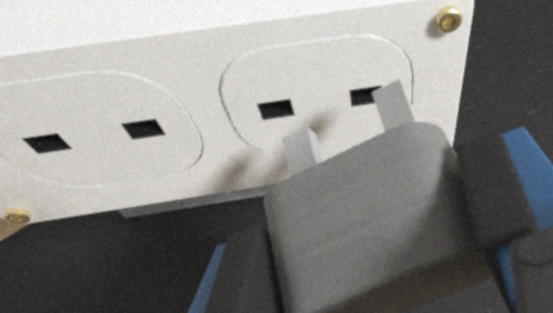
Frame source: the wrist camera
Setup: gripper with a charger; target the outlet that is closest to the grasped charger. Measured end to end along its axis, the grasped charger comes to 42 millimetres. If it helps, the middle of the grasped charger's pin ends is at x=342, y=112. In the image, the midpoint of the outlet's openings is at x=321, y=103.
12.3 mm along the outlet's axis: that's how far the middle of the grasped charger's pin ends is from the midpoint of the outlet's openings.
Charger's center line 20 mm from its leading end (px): x=365, y=192
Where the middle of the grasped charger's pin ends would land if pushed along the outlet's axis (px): x=335, y=72
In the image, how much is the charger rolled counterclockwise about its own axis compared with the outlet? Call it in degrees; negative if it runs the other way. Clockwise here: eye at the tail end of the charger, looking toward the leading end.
22
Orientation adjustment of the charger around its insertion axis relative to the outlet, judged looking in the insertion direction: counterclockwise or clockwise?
clockwise
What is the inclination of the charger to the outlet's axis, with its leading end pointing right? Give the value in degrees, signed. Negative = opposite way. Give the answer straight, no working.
-5
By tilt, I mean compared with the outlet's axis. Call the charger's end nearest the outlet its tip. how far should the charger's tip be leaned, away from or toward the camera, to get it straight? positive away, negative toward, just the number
+6°
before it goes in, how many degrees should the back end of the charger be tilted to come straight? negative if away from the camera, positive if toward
+6°
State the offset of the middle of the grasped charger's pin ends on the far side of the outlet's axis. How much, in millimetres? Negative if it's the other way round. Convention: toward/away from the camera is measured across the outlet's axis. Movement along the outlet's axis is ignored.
-9
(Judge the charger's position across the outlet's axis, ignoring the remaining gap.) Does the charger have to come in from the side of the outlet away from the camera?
No
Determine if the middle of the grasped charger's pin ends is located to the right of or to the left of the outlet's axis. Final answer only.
Right
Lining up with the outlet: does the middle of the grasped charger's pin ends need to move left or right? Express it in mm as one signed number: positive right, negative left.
-4
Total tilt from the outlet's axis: 8°
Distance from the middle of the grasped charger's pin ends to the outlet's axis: 10 mm
